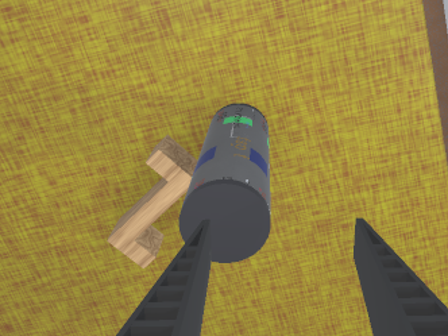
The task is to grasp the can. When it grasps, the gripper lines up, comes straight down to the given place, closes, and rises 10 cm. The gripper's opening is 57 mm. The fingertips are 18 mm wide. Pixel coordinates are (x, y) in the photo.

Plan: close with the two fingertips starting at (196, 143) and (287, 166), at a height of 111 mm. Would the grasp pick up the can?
No.
